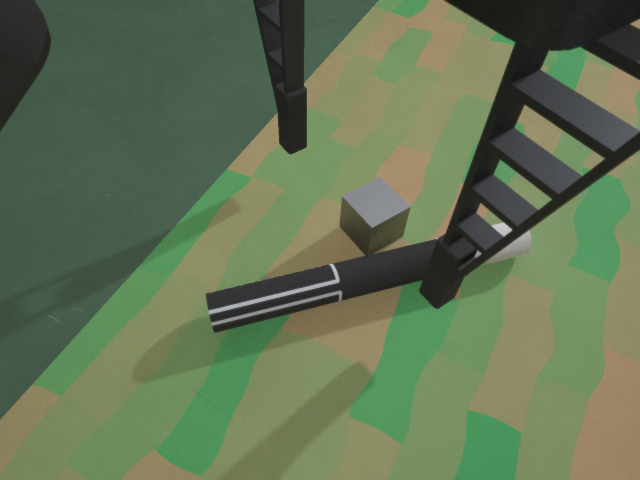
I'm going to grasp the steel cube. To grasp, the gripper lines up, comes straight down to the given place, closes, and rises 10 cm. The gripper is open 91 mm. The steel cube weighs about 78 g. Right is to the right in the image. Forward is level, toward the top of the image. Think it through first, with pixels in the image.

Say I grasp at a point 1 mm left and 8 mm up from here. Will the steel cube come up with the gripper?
Open fingertips: (296, 138) and (428, 272)
Their height above the table: 26 mm
Way in: clear.
Between the pads: nothing. They close 5 mm short of it.
Answer: No
